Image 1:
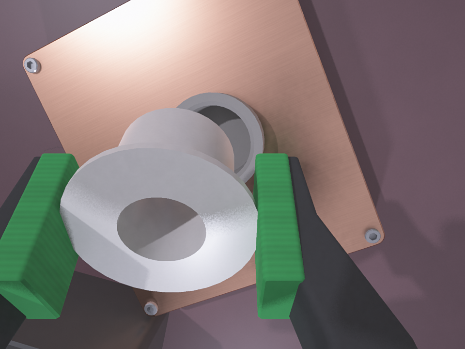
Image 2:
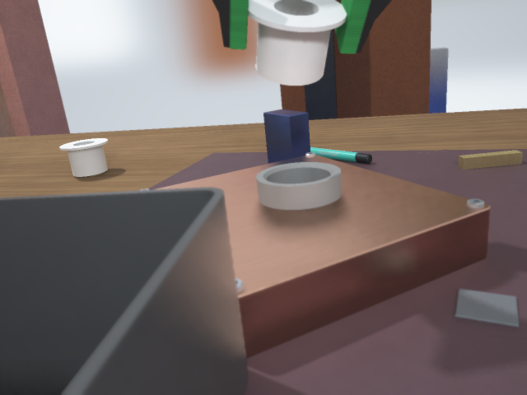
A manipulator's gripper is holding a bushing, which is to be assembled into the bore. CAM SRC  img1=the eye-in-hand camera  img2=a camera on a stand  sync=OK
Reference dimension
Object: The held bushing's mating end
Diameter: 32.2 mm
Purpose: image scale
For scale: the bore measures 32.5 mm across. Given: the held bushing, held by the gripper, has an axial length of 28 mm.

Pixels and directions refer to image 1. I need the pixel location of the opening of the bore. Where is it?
[211, 144]

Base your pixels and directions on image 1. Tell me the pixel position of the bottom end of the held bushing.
[177, 159]

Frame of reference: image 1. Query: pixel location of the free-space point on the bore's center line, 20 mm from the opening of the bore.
[201, 151]

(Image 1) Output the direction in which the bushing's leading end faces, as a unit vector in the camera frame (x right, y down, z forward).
[0.00, -0.59, 0.80]

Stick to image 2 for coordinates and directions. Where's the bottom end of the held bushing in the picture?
[289, 68]

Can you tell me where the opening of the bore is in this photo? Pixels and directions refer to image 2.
[298, 173]

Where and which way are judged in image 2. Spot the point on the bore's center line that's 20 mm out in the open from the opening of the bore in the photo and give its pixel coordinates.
[295, 134]

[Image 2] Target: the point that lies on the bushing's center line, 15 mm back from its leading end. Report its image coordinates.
[293, 37]

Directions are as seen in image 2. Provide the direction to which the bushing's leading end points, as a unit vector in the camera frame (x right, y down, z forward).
[-0.06, 0.74, 0.67]

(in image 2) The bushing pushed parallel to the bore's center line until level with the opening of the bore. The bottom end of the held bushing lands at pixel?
[297, 172]

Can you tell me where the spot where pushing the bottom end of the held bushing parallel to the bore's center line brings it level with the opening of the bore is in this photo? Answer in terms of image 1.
[211, 140]

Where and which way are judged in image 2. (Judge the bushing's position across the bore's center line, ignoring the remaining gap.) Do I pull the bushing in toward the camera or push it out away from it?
Pull it in toward the camera, 1.8 mm.

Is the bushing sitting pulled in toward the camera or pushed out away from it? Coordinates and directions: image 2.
Pushed out away from the camera, 1.8 mm.

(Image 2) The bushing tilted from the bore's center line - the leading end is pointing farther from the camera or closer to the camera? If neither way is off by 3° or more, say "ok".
farther

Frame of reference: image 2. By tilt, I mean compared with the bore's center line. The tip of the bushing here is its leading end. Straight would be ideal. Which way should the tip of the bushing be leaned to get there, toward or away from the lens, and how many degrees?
Toward the lens, 24°

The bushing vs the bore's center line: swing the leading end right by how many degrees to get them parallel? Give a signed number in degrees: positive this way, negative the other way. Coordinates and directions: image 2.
10

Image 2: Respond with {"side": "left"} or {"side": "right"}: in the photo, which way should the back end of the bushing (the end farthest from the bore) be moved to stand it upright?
{"side": "left"}

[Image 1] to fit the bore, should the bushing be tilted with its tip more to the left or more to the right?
right

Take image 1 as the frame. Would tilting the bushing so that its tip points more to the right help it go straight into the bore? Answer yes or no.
yes
